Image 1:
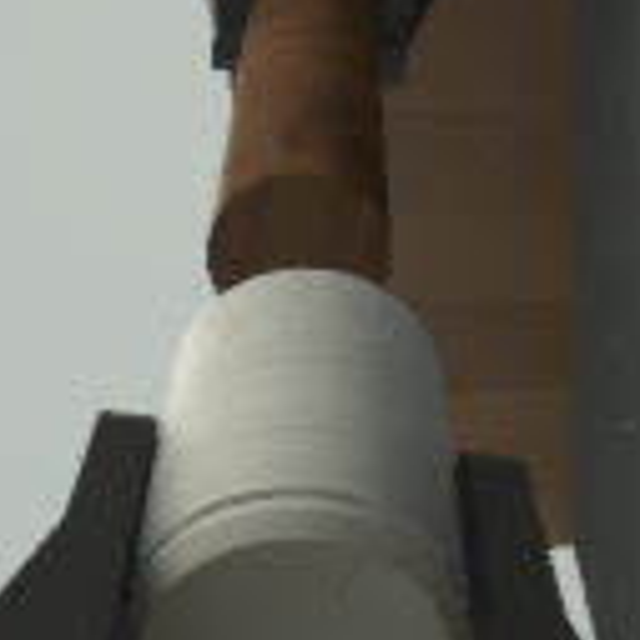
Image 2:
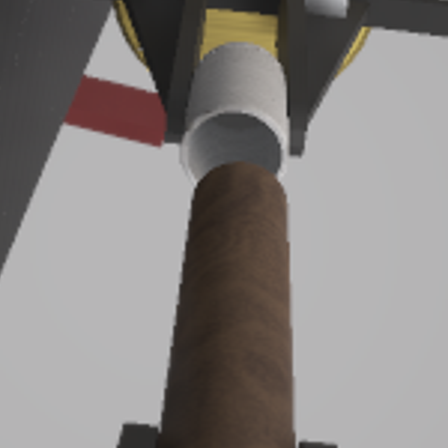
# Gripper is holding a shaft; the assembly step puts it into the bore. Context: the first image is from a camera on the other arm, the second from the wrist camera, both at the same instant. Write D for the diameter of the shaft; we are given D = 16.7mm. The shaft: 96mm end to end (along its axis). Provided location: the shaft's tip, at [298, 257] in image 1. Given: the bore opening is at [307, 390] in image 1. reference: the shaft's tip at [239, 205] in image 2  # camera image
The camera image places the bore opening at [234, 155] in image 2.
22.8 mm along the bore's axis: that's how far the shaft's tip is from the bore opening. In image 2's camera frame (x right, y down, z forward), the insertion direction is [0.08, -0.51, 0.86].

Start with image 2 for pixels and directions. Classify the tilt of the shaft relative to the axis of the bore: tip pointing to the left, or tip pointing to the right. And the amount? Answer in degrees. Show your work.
Tip at [239, 205]
50 mm back along its center line: [230, 379]
If it were straight, that would be at [229, 387]
The difference has a component of 0.5 px to the right
At about 7.56 px/mm, that's 0.5 / 7.56 = 0.1 mm
Its back end leans asin(0.1 / 50) = 0° that way
So: 0°
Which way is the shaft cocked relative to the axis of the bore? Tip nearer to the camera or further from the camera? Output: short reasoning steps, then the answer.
If it were straight, the shaft would be seen about 29° from end-on
It's seen about 27° from end-on
Its back end leans 29 - 27 = 2° nearer to the camera, so its tip points further from the camera
So: Further
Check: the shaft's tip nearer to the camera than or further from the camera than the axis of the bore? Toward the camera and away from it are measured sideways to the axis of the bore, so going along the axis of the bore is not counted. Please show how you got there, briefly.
Image 2: tip at [239, 205], bore at [234, 155]
Image 1: tip at [298, 257], bore at [307, 390]
Let g be the gap along the axis, d the offset away from image 2's camera, and s the offset to the right in image 2
s ≈ 1.5 mm
In image 2 it looks 8.5 mm out along the axis: 0.44 g + 0.9 d - 0.01 s = 8.5
In image 1 it looks 12.0 mm out along the axis: 0.45 g - 0.88 d + 0.12 s = 12.0
Solving: g = 22.9 mm, d = -1.7 mm
So: Nearer
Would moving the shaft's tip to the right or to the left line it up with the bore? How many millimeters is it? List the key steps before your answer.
Tip at [239, 205], bore at [234, 155]
Gap along the axis ≈ 22.8 mm
Pushed straight in, it lands at [242, 148]
Its miss has a component of 7.6 px to the right
Scale that way ≈ 5.18 px/mm
Offset = 7.6 / 5.18 = 1.5 mm
So: Left, 1.5 mm
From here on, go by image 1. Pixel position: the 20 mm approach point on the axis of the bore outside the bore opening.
[311, 289]
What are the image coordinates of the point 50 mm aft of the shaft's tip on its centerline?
[308, 84]
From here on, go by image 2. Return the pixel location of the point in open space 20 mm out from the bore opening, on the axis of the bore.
[231, 205]
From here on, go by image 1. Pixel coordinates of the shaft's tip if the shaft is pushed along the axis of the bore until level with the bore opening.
[292, 368]
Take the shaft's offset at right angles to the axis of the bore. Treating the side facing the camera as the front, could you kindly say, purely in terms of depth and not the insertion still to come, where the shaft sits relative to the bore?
In front of it
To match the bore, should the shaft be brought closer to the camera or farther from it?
Farther
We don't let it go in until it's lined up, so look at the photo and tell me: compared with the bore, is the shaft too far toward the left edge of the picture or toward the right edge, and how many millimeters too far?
Toward the left edge, 1.2 mm
